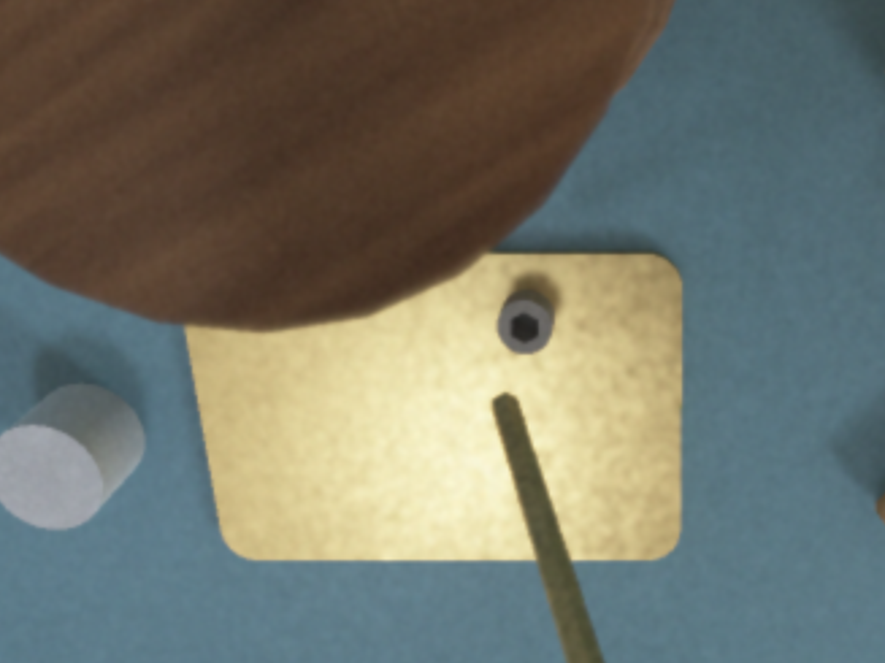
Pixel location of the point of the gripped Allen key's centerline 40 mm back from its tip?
x=574, y=628

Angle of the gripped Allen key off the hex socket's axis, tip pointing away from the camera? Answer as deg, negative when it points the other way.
-9

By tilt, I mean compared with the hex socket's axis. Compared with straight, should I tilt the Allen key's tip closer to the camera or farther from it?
Farther from the camera.

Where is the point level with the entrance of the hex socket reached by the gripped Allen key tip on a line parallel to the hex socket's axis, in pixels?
x=524, y=333

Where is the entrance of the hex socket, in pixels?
x=524, y=328

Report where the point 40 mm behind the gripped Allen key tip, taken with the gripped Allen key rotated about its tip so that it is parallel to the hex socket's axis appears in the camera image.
x=459, y=556

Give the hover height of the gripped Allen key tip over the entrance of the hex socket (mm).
27.3 mm

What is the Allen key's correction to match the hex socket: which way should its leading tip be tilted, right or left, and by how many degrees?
Right, 19 degrees

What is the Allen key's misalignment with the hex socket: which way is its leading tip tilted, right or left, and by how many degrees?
Left, 19 degrees

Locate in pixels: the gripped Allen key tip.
x=504, y=403

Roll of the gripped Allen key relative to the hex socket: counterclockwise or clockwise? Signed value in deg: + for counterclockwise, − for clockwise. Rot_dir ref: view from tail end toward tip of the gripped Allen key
0

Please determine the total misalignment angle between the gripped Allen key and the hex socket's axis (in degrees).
20°
